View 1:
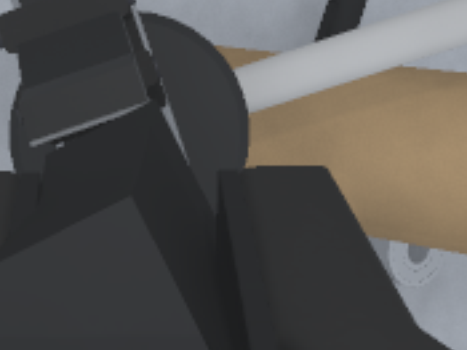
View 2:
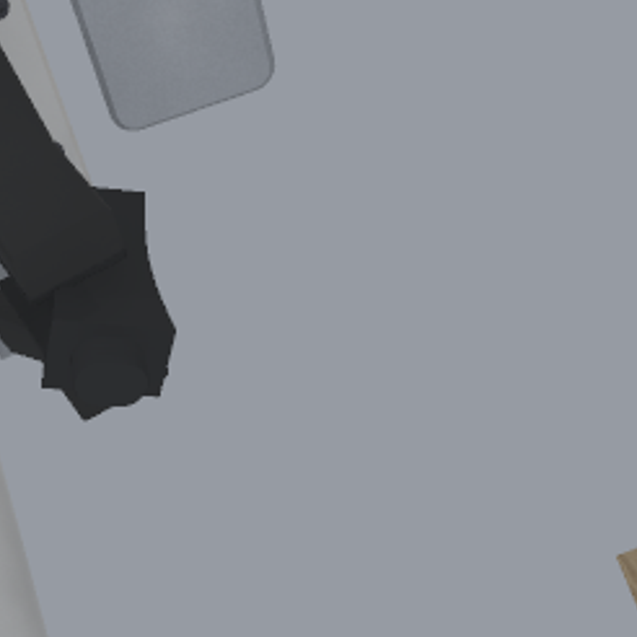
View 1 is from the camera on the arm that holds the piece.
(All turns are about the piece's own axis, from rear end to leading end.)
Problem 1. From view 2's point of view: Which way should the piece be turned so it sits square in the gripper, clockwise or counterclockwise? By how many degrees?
27 degrees counterclockwise

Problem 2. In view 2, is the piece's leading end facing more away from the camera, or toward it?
toward
